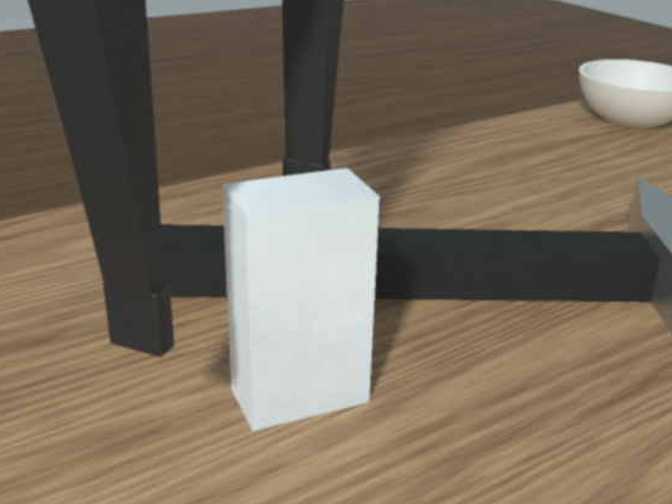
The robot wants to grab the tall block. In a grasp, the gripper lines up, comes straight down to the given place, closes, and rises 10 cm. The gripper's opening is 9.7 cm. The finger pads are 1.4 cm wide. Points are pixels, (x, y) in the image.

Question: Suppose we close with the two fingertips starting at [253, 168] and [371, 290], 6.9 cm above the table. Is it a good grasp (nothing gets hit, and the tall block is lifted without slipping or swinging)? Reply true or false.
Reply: true
